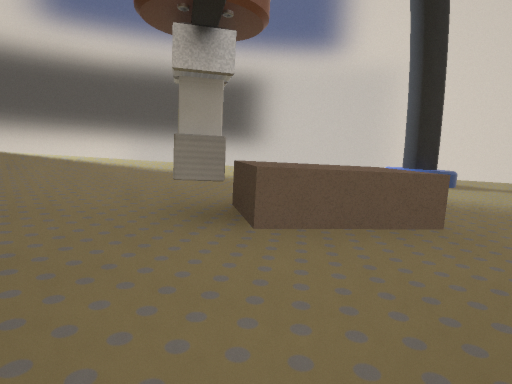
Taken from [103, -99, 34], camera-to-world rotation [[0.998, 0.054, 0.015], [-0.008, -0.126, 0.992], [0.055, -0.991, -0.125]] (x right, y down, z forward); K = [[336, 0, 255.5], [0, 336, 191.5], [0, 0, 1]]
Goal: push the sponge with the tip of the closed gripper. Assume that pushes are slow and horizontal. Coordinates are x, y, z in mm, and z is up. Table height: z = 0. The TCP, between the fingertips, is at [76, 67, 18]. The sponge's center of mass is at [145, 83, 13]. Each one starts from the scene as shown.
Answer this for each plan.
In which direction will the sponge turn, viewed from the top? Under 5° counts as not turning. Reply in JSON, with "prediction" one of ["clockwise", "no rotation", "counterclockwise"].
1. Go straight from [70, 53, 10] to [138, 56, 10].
{"prediction": "counterclockwise"}
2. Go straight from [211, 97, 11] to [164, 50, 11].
{"prediction": "clockwise"}
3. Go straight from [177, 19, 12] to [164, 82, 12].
{"prediction": "counterclockwise"}
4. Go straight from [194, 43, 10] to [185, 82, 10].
{"prediction": "counterclockwise"}
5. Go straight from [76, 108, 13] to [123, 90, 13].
{"prediction": "no rotation"}
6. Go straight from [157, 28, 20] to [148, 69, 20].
{"prediction": "no rotation"}
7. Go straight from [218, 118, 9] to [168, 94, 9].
{"prediction": "no rotation"}
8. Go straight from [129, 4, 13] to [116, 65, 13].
{"prediction": "clockwise"}
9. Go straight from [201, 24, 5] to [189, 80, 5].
{"prediction": "counterclockwise"}
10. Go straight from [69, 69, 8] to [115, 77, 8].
{"prediction": "no rotation"}
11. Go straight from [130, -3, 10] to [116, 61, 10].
{"prediction": "clockwise"}
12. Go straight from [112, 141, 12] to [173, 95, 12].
{"prediction": "clockwise"}
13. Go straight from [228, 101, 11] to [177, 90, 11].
{"prediction": "no rotation"}
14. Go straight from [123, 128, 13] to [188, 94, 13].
{"prediction": "clockwise"}
